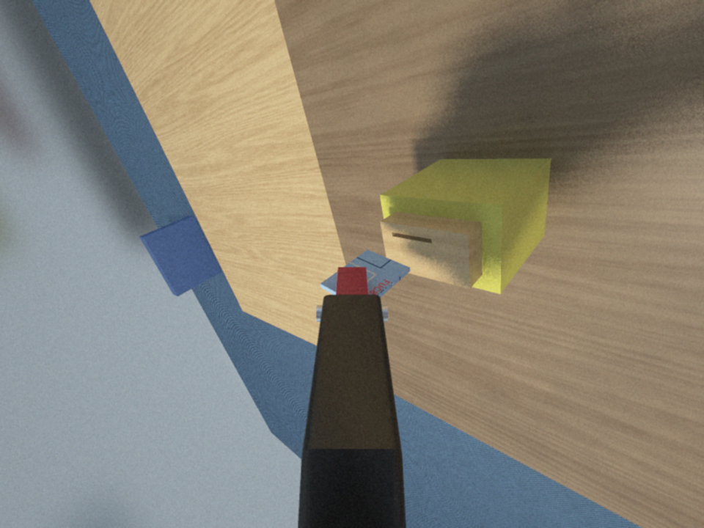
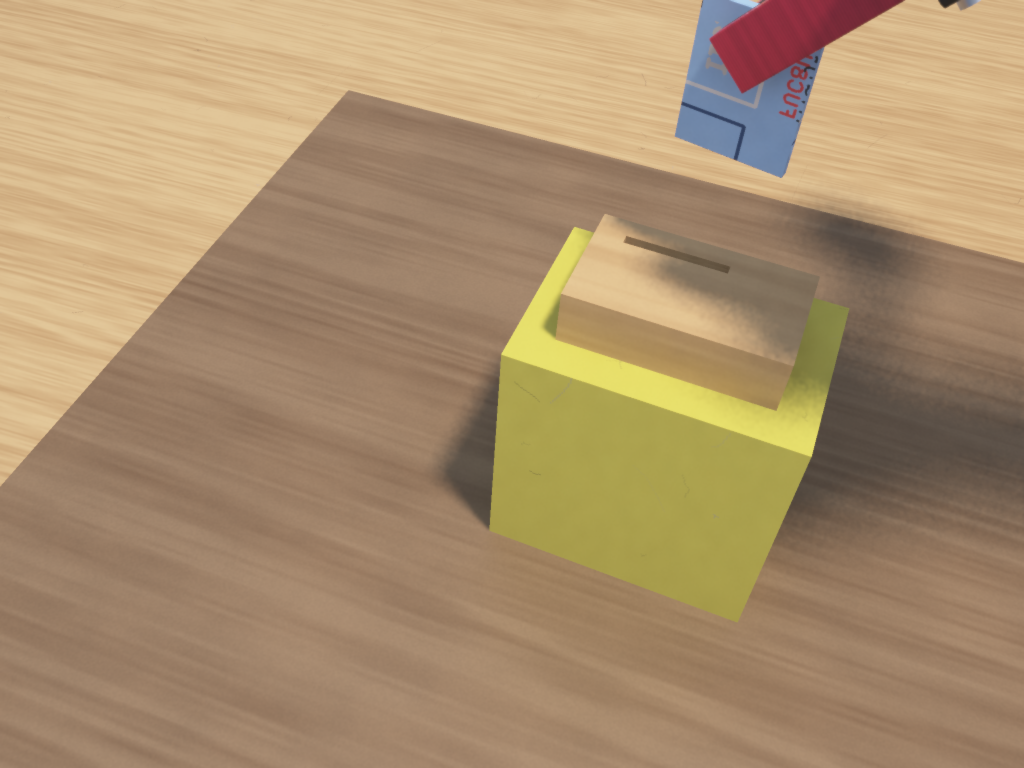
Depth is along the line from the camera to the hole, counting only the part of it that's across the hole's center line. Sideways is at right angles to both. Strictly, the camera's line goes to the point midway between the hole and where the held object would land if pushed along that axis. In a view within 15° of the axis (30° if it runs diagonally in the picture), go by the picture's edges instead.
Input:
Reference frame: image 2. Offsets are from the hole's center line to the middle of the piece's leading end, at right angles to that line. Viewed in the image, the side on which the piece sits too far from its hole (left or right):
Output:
Right

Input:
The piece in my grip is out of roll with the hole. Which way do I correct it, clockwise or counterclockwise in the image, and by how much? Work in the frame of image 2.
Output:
Counterclockwise, by 10°.

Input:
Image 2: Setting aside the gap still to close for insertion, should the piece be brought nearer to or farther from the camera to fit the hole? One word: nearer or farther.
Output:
nearer

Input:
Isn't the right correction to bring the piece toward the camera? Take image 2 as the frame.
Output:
Yes

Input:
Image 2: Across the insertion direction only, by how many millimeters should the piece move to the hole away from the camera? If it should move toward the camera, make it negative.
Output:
-2.0 mm
